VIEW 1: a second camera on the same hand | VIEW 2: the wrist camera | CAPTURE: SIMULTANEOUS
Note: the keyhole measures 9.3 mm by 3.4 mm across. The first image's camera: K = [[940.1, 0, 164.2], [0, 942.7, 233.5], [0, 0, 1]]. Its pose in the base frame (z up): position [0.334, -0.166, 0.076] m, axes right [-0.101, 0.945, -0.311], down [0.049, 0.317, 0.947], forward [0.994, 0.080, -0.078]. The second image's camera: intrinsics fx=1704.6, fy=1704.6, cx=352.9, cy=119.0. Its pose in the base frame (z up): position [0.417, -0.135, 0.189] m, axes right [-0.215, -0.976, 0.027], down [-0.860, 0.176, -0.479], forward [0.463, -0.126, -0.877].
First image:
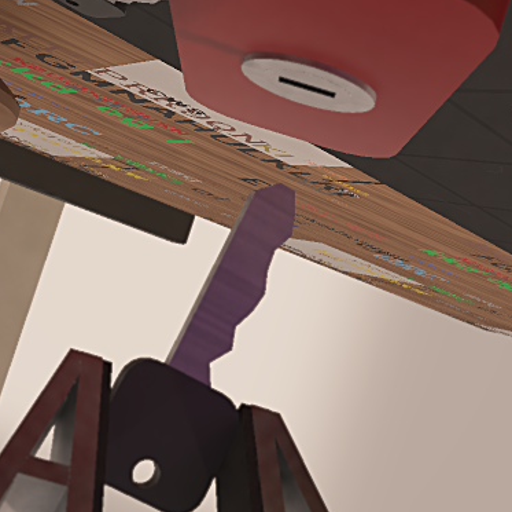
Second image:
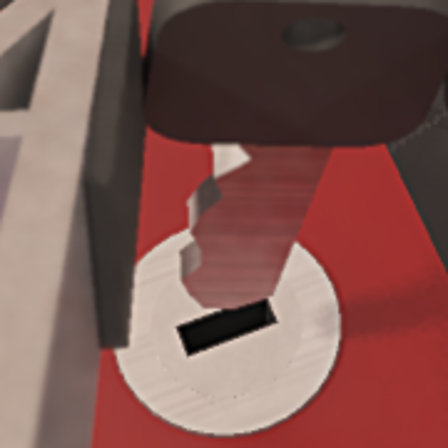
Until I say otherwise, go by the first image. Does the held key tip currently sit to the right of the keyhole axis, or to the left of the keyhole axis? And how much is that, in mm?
right, 1.5 mm
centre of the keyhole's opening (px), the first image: (306, 86)
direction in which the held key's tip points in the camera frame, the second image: [-0.19, 0.46, 0.87]
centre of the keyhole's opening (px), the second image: (226, 324)
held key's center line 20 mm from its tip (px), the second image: (250, 195)
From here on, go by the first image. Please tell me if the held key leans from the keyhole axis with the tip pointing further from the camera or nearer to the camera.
further
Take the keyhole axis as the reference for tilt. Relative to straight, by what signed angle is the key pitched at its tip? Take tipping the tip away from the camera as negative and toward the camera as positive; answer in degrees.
-4°
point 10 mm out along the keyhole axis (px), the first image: (287, 146)
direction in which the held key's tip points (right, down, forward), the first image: [0.45, -0.88, 0.13]
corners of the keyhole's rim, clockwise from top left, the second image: (175, 326), (265, 292), (278, 323), (187, 357)
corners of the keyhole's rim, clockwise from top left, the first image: (279, 75), (336, 92), (334, 98), (278, 81)
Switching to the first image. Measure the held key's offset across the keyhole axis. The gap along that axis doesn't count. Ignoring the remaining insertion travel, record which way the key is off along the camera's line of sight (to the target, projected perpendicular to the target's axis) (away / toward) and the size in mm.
Toward, 3.6 mm
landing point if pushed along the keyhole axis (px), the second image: (225, 363)
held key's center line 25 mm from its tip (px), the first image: (211, 334)
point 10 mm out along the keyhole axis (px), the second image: (222, 283)
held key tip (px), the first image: (285, 187)
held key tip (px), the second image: (218, 294)
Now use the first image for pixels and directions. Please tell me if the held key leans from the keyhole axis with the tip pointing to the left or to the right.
right
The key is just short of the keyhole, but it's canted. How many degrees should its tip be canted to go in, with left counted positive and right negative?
+9°
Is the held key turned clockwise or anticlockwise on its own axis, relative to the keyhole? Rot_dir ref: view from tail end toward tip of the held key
clockwise
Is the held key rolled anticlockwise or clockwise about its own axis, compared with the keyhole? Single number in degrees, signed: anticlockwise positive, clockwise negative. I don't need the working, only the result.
-18
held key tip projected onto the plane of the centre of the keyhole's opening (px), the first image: (318, 83)
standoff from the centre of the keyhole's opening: 17.0 mm
